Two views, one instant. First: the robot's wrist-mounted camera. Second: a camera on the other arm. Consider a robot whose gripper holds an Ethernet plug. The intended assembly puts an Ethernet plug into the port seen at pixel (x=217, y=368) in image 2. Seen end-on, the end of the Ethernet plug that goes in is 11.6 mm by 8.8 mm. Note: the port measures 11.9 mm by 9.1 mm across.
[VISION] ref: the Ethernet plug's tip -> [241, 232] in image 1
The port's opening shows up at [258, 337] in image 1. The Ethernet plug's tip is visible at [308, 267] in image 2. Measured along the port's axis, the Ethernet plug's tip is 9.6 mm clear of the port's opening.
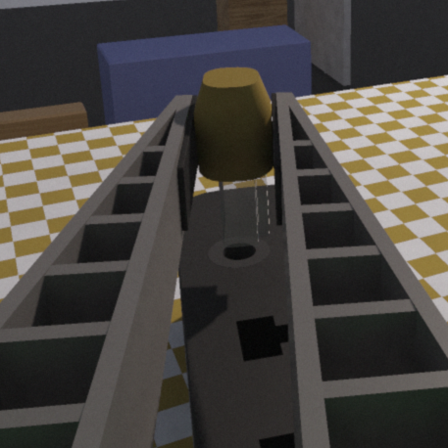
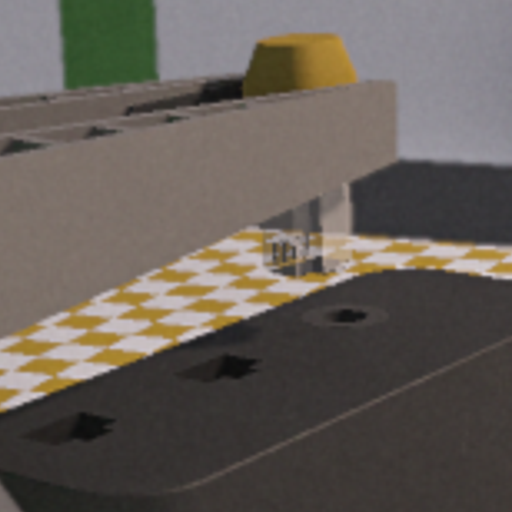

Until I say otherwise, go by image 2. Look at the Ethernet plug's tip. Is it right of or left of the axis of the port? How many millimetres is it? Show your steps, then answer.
Tip at [308, 267], port at [217, 368]
Gap along the axis ≈ 9.6 mm
Pushed straight in, it lands at [309, 330]
Its miss has a component of 94.2 px right
Scale that way ≈ 7.01 px/mm
Offset = 94.2 / 7.01 = 13.4 mm
=> 13.4 mm right
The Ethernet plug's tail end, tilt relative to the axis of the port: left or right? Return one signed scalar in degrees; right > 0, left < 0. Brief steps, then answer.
Tip at [308, 267]
30 mm back along its center line: [298, 60]
If it were straight, that would be at [302, 60]
The difference has a component of 3.6 px left
At about 7.12 px/mm, that's 3.6 / 7.12 = 0.5 mm
Its tail end leans asin(0.5 / 30) = 1° that way, so its tip points right
=> -1
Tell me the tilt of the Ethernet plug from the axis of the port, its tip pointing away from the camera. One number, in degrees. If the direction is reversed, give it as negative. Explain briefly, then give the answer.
If it were straight, the Ethernet plug would be seen about 76° from end-on
It's seen about 76° from end-on
Its tail end leans 76 - 76 = 0°
=> 0
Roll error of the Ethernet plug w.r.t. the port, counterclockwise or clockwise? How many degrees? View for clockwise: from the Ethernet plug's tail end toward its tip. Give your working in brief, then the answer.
Across its tip, its midline runs from [286, 262] to [330, 271]
Matched to the port, that would run from [284, 263] to [332, 270]
So it's rolled about 8° clockwise
=> 8° clockwise
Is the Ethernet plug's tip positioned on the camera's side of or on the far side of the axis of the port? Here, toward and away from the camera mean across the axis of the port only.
Far side
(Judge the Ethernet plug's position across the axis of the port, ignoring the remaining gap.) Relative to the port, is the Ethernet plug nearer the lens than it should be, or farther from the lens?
Farther
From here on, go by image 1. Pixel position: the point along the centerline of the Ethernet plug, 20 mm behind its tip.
[235, 141]
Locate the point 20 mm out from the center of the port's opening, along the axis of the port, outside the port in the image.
[254, 240]
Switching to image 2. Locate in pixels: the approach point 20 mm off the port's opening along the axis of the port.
[211, 227]
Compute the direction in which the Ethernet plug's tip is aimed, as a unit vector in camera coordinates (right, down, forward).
[0.07, 0.95, 0.31]
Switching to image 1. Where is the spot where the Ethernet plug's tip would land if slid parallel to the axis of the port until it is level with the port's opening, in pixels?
[243, 272]
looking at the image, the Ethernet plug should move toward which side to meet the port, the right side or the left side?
the right side
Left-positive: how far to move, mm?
-2.4 mm
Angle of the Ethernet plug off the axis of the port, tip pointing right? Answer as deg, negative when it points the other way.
1
